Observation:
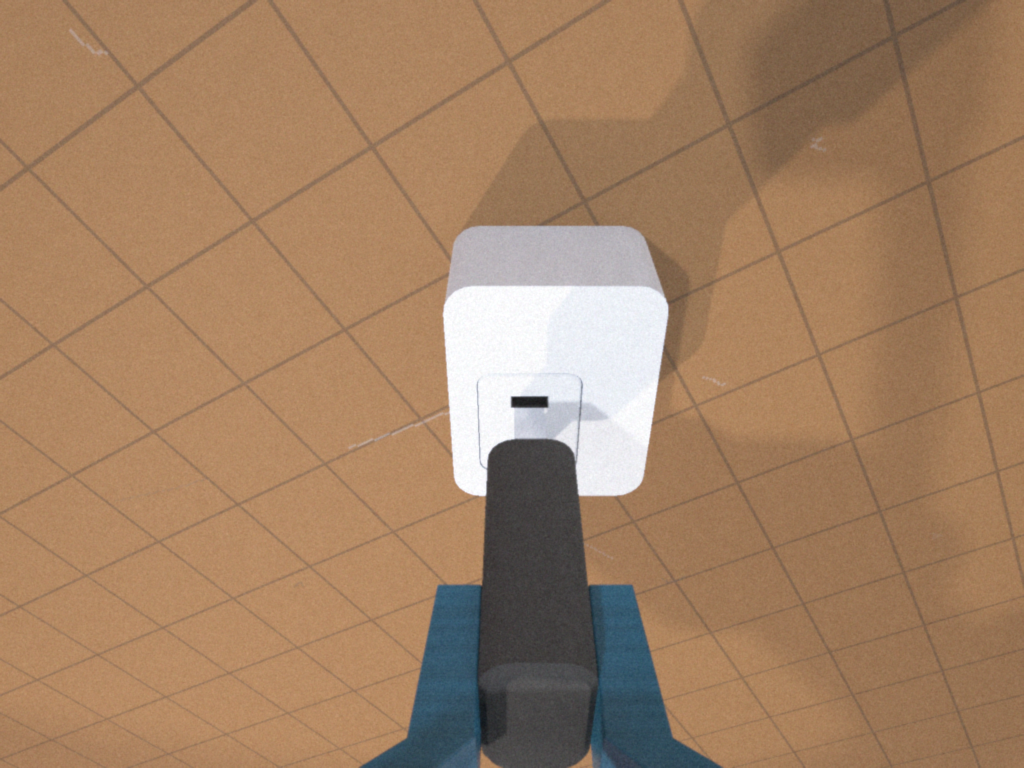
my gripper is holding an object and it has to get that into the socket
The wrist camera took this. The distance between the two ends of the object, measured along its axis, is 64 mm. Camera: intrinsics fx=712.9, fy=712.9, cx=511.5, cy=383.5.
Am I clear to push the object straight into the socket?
Yes. It's lined up and straight, so guide it straight in.

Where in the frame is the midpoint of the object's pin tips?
(528, 432)

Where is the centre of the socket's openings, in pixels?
(529, 425)

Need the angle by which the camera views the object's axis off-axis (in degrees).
41

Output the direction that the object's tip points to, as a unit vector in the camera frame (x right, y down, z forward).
[0.00, -0.60, 0.80]

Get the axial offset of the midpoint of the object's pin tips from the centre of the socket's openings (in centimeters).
0.2

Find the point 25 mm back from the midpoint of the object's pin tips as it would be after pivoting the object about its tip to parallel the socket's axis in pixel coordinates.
(531, 519)

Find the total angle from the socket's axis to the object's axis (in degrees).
0
